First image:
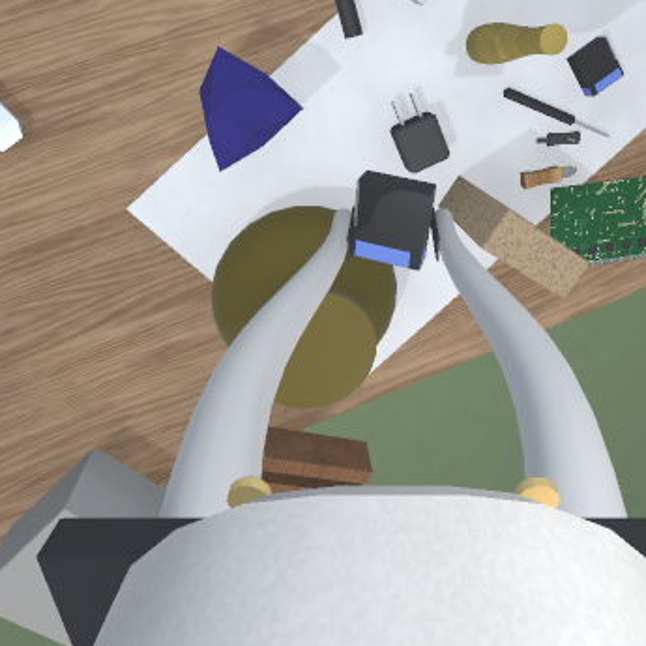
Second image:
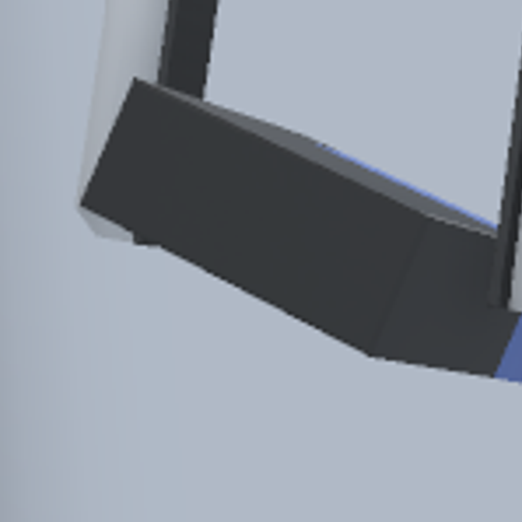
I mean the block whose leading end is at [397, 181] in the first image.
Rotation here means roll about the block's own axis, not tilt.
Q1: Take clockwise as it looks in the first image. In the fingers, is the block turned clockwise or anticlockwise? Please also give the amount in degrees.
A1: Clockwise, 15°
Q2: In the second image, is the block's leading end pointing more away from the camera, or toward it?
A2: Toward
